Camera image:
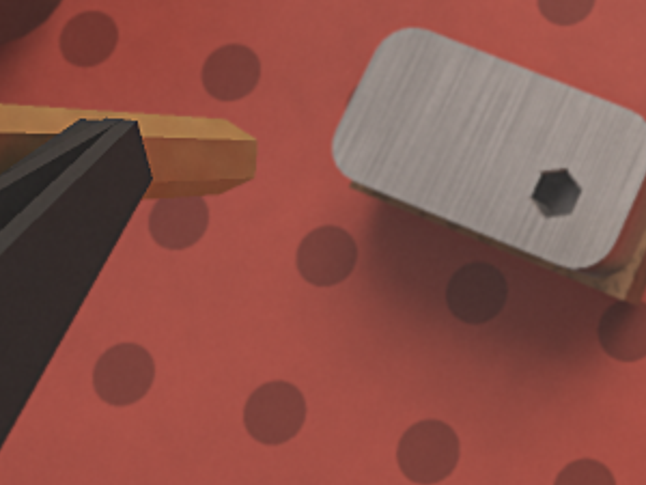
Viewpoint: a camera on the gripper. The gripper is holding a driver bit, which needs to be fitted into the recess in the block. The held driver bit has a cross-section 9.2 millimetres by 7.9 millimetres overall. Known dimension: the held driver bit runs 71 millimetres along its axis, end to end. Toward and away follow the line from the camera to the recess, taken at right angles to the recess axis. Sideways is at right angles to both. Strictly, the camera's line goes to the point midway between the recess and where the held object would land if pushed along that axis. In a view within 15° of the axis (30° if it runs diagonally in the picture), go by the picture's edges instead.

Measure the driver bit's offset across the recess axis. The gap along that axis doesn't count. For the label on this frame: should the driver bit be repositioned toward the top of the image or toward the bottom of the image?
Top
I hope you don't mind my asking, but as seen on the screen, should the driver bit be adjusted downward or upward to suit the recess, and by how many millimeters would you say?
Upward, 16 mm
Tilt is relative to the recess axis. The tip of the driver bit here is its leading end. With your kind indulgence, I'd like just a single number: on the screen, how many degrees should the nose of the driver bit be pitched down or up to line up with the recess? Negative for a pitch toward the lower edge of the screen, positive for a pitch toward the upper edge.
-8.0°
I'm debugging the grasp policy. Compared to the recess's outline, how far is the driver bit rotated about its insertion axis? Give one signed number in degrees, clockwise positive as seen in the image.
-18.3°
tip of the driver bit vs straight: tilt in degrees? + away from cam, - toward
+10.2°
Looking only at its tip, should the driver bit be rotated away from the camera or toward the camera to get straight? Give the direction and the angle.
Toward the camera, 10.2°
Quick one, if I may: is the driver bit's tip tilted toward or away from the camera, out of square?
Away
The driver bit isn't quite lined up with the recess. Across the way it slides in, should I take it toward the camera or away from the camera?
toward
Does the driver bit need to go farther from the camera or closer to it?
Closer to the camera, by 14 mm.
